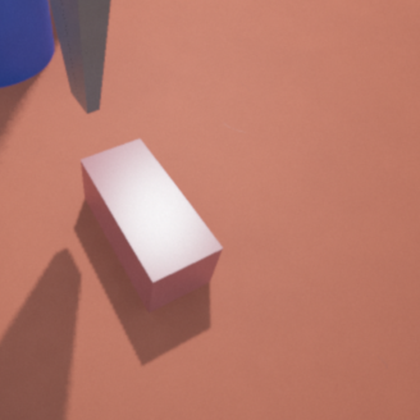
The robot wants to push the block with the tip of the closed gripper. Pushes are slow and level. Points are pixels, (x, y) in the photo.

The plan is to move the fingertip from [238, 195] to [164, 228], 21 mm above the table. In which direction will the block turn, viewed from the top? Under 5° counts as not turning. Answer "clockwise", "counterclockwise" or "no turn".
clockwise

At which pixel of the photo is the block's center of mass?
[144, 219]

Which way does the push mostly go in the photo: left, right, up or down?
left
